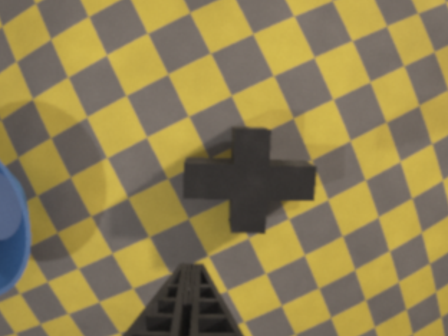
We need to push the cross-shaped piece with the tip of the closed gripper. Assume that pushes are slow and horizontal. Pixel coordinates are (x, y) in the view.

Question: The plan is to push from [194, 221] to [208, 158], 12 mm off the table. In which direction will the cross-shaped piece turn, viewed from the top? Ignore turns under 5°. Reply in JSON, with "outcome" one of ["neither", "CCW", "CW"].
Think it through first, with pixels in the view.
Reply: In the view, it goes mostly up.
The center of mass is at [248, 178].
The push's line passes left of the center of mass.
Pushing up, left of the center of mass, turns it clockwise.
Answer: {"outcome": "CW"}
